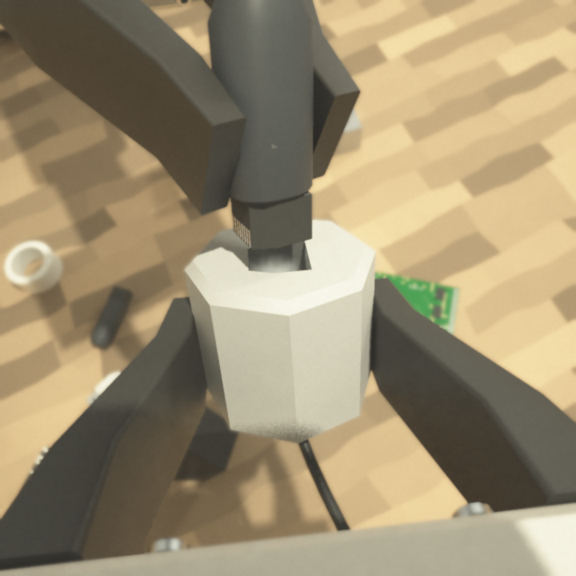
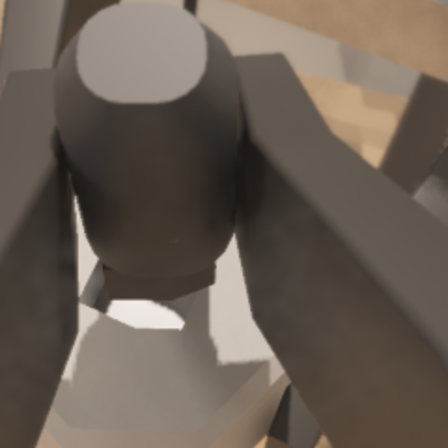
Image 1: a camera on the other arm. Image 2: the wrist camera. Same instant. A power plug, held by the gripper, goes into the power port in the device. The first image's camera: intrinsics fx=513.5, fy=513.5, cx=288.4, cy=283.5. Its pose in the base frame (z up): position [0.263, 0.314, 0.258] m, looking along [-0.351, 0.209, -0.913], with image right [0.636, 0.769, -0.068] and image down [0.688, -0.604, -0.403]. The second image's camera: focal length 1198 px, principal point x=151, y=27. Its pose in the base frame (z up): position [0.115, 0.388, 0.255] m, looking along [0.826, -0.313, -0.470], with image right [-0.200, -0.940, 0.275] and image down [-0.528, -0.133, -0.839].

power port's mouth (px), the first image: x=278, y=256
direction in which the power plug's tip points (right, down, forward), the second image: [0.05, 0.53, 0.84]
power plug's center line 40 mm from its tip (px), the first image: x=260, y=10

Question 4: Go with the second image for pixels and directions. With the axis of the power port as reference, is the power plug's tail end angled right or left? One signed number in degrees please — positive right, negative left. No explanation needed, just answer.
-2

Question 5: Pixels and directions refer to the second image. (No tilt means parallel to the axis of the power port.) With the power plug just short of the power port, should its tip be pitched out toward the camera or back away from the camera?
Back away from the camera

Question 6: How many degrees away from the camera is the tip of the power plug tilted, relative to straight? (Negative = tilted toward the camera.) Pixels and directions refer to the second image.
-2°

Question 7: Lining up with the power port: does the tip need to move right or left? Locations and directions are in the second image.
left
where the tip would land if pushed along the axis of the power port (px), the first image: x=272, y=260

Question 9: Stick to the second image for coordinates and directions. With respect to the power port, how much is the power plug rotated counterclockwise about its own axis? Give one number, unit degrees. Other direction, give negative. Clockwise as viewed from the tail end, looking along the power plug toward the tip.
23

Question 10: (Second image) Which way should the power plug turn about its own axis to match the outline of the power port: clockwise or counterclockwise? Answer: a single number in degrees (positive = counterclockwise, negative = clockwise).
-23
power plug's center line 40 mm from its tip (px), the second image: x=144, y=77
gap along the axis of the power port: 6.2 mm
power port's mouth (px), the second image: x=148, y=272
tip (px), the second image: x=163, y=247
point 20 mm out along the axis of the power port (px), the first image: x=270, y=164

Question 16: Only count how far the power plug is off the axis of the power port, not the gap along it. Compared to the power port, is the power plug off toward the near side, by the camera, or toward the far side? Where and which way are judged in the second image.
Toward the far side, 0.8 mm.
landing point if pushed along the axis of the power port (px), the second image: x=164, y=265
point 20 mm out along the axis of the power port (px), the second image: x=144, y=210
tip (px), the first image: x=269, y=233
